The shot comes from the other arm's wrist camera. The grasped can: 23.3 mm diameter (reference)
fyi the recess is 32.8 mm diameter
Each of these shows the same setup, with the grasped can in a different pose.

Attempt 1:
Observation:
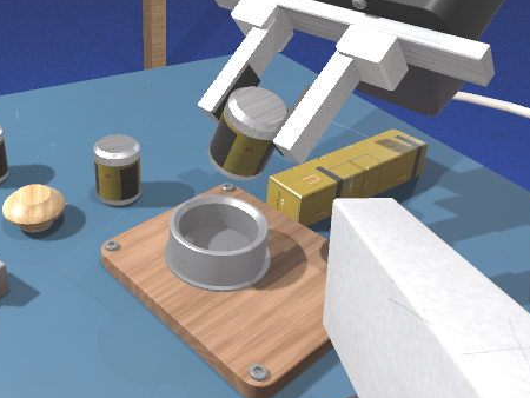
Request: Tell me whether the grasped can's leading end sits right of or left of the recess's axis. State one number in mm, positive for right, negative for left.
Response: 5

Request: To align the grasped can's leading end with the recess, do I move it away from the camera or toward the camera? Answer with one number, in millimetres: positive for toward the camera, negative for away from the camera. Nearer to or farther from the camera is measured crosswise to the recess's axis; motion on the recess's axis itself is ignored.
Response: 5

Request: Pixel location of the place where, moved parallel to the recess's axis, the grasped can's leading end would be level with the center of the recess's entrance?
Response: [231, 215]

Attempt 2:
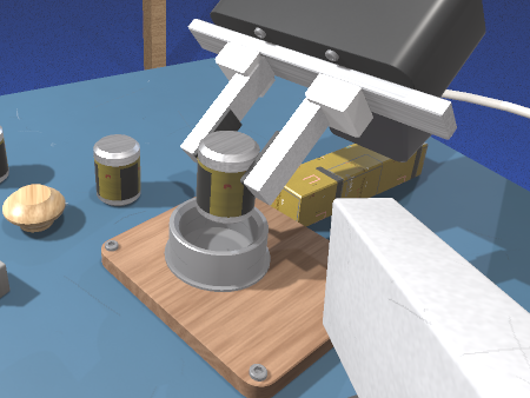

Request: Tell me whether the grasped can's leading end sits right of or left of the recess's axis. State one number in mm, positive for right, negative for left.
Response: 2

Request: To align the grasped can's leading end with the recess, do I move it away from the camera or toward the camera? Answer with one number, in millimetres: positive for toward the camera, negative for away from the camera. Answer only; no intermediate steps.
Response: -2

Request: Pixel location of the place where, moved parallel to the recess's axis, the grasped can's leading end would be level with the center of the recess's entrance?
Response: [223, 225]

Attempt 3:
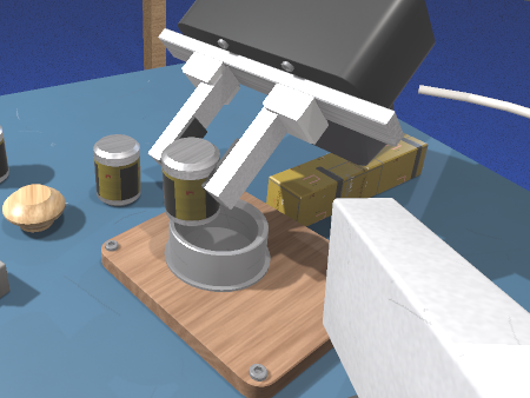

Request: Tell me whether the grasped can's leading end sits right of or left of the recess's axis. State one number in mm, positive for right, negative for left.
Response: -11

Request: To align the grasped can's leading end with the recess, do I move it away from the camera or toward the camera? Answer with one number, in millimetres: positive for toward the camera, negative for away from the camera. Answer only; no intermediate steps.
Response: 5

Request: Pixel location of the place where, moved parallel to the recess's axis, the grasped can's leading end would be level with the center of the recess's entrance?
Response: [192, 213]

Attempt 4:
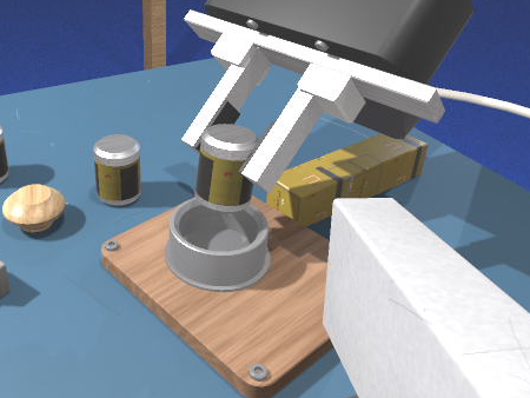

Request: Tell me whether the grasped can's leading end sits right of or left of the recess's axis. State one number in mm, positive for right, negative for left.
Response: 1

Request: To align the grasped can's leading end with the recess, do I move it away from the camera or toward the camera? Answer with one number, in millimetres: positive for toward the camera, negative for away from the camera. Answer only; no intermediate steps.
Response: 7

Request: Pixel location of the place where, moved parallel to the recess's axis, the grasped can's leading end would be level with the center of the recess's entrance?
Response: [221, 212]

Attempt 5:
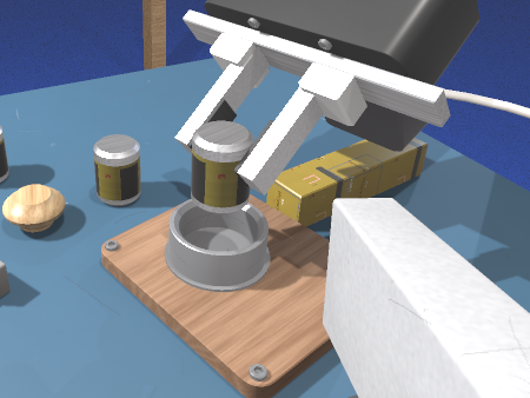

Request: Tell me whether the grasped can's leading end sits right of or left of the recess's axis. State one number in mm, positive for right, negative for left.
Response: 0

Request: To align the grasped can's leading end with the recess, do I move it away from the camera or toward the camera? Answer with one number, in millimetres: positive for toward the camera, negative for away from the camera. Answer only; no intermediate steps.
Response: 0

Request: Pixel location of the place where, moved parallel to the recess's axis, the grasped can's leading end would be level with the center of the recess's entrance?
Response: [218, 222]

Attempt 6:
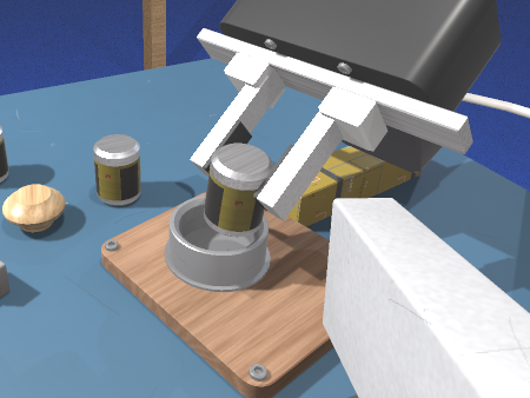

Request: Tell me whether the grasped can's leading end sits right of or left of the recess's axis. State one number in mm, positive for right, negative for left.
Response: 5

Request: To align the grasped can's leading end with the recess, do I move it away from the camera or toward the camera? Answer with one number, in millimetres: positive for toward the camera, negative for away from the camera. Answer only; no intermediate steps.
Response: -4

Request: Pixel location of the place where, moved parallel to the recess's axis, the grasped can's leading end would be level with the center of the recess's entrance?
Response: [231, 229]

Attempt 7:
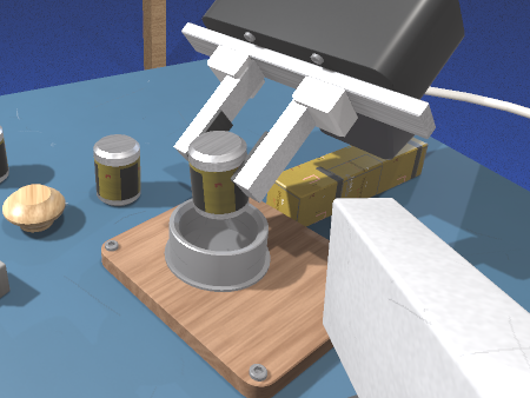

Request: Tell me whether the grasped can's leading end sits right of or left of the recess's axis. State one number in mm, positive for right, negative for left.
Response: 1

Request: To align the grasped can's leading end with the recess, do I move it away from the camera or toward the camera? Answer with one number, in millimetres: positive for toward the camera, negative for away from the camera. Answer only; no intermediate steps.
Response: 7

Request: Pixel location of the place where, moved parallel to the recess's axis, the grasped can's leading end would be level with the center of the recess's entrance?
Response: [220, 212]

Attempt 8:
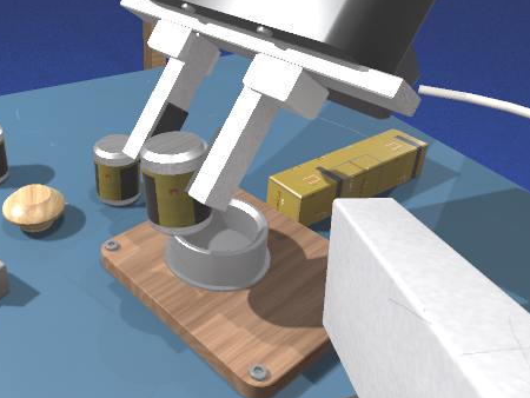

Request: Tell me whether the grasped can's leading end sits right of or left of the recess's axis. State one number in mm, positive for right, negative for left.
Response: -14

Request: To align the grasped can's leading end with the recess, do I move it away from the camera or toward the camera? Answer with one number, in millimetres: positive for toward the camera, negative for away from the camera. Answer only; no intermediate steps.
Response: -27

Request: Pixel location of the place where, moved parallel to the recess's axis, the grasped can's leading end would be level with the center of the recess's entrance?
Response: [180, 264]
